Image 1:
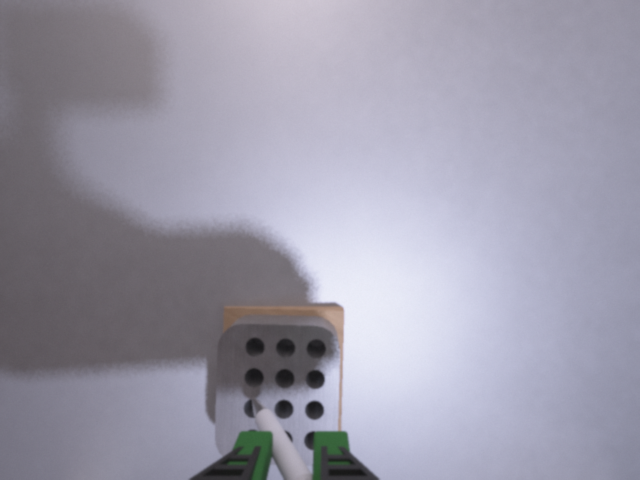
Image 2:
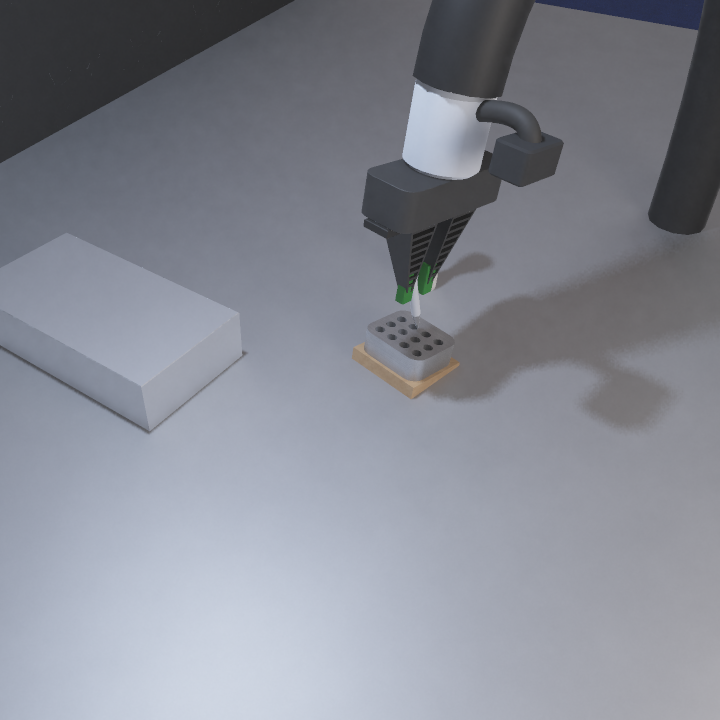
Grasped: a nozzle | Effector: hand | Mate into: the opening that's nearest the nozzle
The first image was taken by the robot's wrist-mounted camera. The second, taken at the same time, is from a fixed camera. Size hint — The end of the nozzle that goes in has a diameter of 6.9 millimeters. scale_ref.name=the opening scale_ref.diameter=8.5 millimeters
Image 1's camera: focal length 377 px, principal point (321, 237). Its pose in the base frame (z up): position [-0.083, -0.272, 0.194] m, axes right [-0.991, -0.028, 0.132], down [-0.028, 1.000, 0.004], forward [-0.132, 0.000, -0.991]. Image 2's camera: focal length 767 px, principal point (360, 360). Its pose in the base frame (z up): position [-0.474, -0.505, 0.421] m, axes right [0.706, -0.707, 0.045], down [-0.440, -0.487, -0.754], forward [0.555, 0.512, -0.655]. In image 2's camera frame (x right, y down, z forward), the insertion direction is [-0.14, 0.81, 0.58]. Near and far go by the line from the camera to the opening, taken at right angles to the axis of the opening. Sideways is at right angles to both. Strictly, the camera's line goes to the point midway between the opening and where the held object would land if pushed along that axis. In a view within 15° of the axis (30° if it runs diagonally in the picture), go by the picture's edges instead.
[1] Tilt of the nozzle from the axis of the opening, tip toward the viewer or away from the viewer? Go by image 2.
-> Away
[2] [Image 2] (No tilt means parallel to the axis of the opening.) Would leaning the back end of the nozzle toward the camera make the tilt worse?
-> Yes
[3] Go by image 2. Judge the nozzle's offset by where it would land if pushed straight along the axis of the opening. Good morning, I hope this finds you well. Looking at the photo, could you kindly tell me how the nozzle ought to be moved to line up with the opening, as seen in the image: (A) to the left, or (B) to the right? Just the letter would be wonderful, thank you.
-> A
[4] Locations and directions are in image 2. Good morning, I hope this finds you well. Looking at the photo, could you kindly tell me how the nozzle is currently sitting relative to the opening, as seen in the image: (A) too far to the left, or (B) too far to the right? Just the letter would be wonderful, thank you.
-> B
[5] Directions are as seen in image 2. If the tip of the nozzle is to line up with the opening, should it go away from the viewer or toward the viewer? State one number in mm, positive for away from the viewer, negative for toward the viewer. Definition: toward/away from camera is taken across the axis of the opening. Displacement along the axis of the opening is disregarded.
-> +2.4
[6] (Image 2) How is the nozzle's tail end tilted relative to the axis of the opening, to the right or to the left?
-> Left
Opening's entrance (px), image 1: (253, 408)
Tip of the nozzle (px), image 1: (253, 398)
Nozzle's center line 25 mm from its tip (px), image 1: (267, 424)
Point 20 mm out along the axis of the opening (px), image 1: (243, 432)
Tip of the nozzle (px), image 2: (417, 328)
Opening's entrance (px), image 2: (413, 326)
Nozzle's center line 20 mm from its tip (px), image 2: (415, 313)
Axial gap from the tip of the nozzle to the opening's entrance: 0.4 mm
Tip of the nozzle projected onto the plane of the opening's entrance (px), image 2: (417, 329)
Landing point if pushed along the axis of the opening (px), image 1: (253, 398)
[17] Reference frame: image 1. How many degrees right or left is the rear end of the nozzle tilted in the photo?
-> 21° right.
